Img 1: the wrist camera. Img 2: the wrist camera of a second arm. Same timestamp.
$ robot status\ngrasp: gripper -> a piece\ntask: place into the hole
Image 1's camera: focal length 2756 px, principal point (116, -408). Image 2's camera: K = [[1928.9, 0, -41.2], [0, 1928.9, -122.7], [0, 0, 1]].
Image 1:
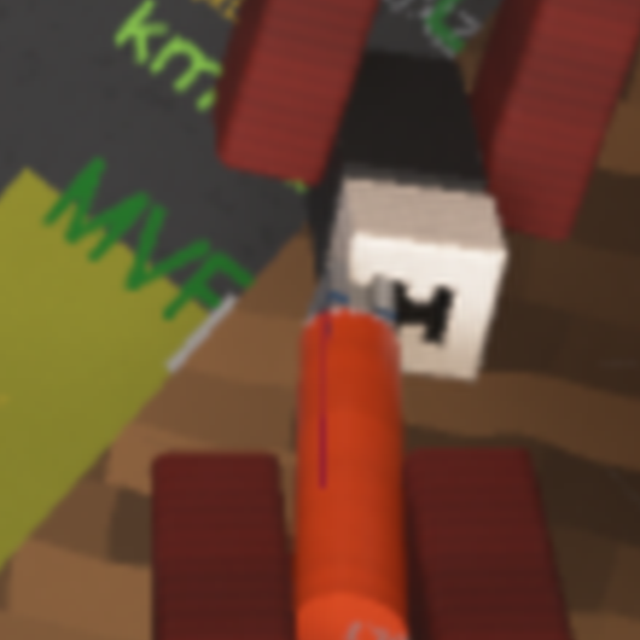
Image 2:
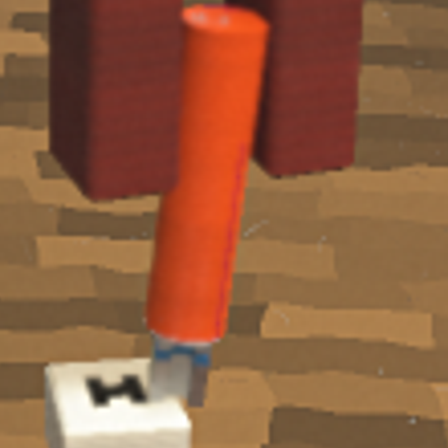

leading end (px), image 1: (350, 292)
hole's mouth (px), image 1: (415, 312)
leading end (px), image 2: (175, 391)
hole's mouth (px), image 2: (116, 391)
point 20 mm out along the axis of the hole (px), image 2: (120, 160)
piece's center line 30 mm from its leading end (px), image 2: (222, 36)
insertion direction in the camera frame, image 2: [0.01, 0.96, 0.29]
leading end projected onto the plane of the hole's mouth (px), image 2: (175, 395)
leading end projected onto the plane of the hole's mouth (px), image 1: (350, 288)
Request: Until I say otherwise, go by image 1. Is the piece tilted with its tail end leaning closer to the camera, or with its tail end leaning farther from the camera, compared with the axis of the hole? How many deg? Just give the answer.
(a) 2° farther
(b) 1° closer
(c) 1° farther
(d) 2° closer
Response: d
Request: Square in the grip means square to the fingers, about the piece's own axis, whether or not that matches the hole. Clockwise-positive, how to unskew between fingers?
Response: -20°
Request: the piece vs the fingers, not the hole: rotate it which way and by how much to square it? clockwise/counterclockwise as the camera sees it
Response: counterclockwise, 20°
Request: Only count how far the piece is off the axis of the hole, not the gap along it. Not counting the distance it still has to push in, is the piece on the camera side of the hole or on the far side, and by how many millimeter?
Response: On the camera side, 3 mm.
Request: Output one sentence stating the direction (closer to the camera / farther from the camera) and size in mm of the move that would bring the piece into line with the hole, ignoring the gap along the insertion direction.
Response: Move it 3 mm farther from the camera.
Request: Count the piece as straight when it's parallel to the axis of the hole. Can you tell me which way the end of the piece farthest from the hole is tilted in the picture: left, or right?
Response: Left
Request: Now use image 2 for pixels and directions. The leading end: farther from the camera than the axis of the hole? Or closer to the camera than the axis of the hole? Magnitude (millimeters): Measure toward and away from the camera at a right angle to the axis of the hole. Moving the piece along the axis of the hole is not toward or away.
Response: 0 mm
